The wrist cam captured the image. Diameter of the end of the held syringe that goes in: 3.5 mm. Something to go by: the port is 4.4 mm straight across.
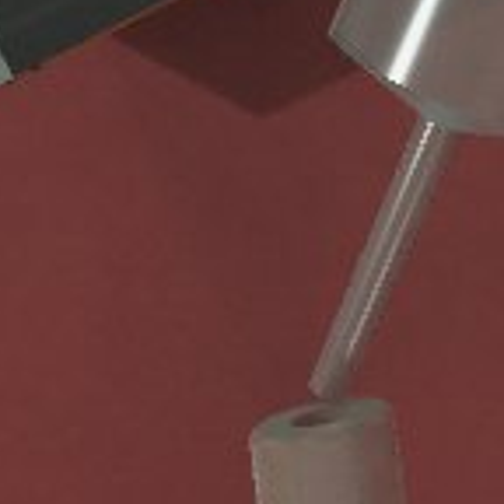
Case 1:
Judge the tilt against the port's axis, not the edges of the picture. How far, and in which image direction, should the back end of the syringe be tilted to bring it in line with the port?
30° to the left
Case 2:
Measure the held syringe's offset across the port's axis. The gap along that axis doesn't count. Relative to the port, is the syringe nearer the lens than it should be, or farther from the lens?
Farther
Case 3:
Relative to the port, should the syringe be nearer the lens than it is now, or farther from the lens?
Nearer
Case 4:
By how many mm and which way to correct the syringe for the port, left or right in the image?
1 mm left
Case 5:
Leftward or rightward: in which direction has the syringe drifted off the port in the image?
Rightward
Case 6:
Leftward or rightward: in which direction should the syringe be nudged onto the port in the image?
Leftward
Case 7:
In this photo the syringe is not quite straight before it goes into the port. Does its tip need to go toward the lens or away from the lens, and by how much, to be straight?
Toward the lens, 11°
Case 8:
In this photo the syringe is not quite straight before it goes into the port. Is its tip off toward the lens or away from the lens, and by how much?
Away from the lens, 11°
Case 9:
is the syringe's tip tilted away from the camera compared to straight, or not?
yes
